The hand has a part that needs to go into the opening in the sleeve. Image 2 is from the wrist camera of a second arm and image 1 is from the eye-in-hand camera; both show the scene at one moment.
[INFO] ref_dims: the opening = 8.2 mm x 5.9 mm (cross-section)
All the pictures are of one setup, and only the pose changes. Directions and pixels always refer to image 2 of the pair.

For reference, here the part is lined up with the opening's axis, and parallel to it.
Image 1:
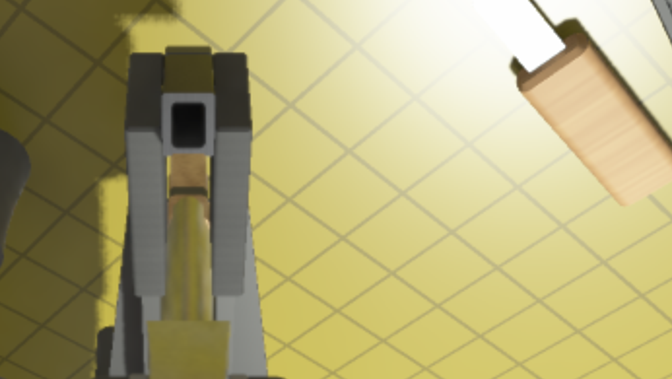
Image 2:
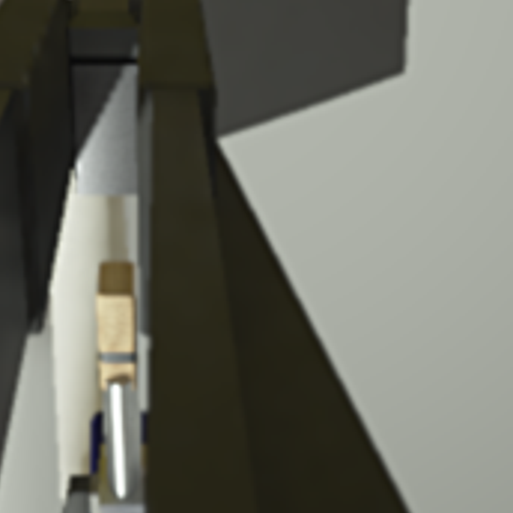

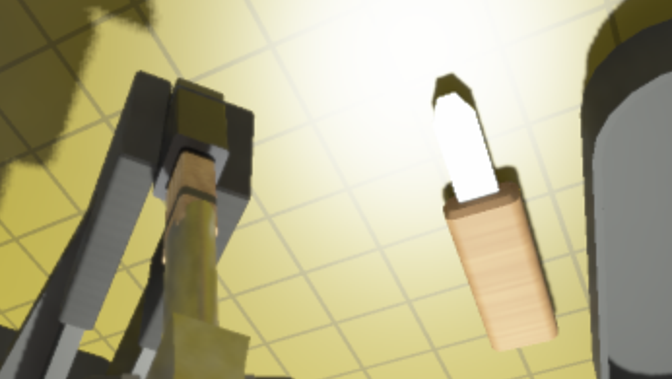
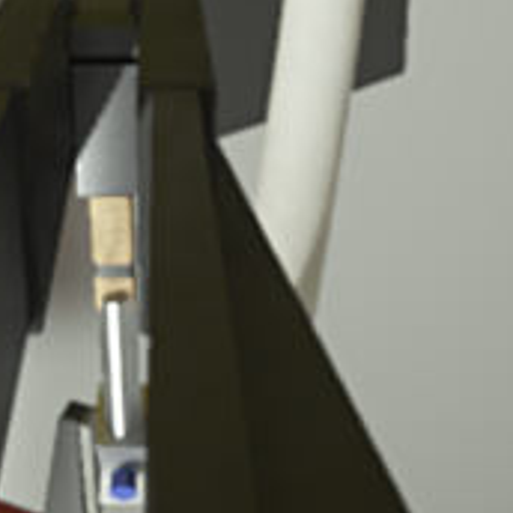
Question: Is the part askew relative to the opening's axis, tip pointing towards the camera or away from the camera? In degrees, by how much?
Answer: 0°

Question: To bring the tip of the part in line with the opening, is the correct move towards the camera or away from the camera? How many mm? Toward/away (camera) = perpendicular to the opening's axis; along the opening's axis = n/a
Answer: 0 mm

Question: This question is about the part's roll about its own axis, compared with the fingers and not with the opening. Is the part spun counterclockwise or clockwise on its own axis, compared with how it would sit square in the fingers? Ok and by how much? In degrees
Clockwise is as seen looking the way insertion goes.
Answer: 20° clockwise
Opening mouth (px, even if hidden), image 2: (111, 168)

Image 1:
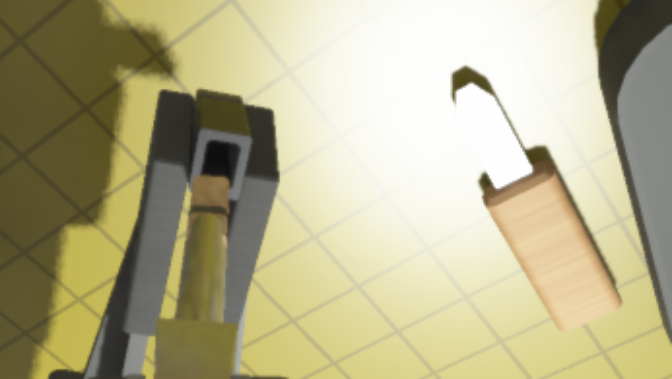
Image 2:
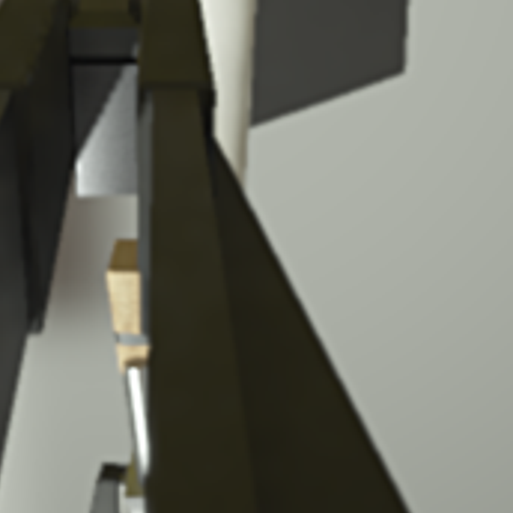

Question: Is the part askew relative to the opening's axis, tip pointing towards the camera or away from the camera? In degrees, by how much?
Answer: 2° away

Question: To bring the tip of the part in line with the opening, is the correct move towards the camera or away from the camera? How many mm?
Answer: 1 mm away

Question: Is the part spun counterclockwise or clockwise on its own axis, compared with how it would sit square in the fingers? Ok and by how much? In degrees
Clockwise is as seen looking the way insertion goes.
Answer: 3° clockwise
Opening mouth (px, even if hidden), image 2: (111, 168)

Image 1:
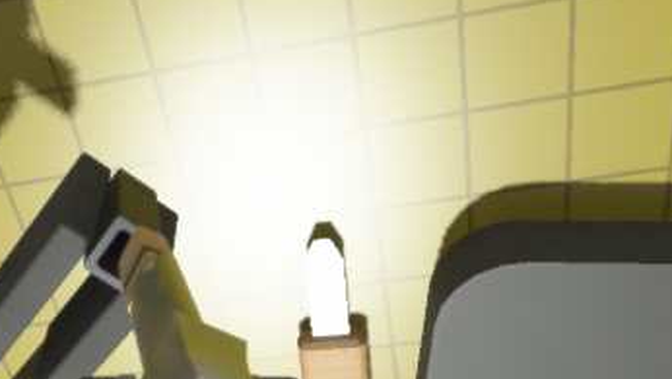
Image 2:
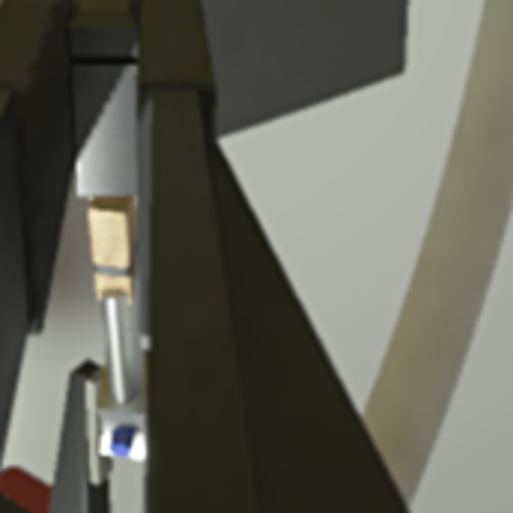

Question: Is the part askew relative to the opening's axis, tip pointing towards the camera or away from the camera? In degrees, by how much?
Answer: 9° towards

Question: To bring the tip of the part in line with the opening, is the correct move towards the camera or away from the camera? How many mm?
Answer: 5 mm towards

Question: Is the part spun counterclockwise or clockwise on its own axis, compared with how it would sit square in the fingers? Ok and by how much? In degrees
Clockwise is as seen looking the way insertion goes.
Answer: 27° clockwise
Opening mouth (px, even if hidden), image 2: (111, 168)

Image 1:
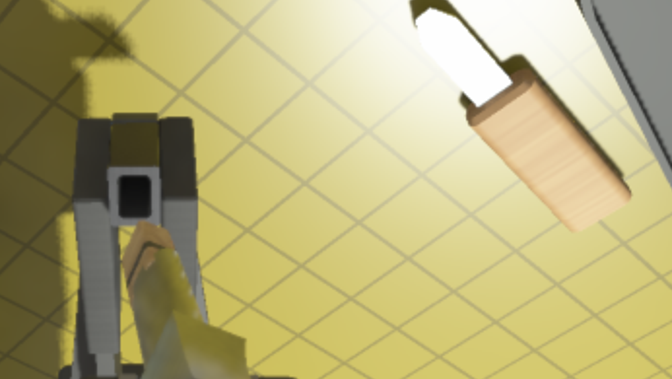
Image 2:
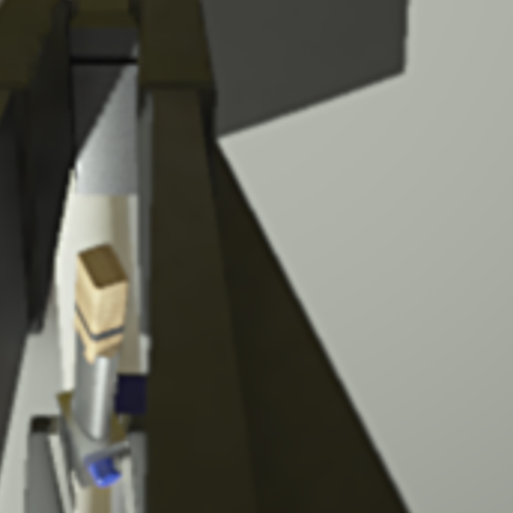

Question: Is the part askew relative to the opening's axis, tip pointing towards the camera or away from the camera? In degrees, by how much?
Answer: 12° towards

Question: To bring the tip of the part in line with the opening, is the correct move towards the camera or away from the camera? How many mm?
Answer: 0 mm

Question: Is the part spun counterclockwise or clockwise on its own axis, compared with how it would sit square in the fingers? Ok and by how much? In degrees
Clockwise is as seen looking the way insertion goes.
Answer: 25° clockwise
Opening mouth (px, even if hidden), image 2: (111, 168)
